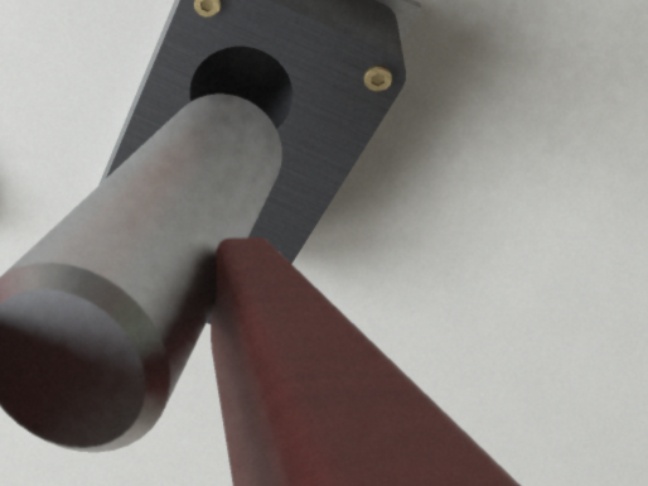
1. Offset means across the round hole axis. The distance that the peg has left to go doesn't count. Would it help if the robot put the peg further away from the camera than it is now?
Yes
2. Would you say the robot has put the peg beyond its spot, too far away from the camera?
No
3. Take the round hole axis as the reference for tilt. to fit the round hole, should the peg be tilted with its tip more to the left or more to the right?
left
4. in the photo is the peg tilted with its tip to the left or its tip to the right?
right
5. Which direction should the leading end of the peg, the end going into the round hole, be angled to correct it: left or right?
left
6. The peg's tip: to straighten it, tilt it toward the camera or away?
Toward, by 9°.
